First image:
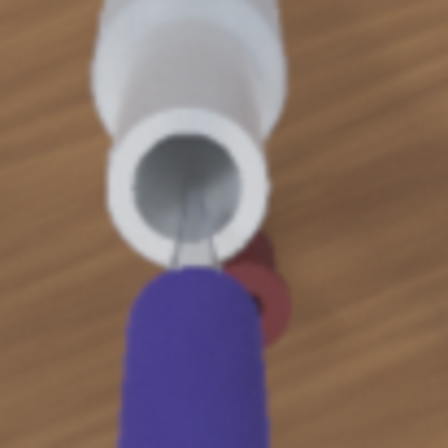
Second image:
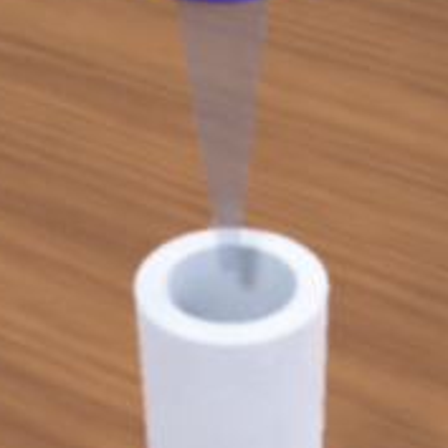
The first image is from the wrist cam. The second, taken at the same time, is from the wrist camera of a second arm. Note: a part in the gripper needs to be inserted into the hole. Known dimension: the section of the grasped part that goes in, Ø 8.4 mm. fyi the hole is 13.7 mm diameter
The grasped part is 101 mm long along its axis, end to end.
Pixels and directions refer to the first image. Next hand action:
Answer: It's lined up and straight, so guide it straight in.
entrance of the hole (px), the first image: (187, 187)
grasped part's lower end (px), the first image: (194, 195)
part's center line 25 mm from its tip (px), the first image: (194, 299)
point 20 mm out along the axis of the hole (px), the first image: (185, 267)
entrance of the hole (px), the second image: (231, 283)
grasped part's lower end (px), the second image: (228, 266)
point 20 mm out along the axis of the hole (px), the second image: (227, 105)
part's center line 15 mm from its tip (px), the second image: (224, 135)
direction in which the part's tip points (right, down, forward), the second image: [-0.01, 0.70, 0.71]
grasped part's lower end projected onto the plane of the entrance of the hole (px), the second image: (228, 278)
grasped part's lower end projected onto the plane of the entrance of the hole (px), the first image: (194, 189)
